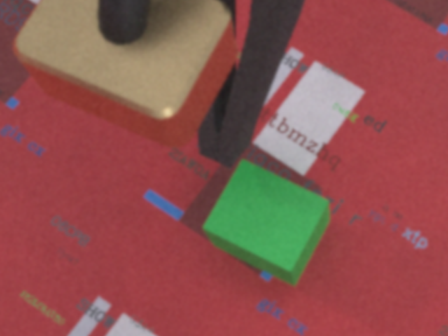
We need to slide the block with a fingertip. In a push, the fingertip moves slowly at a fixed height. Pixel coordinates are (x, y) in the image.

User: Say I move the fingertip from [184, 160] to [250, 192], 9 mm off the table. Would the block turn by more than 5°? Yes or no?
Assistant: Yes
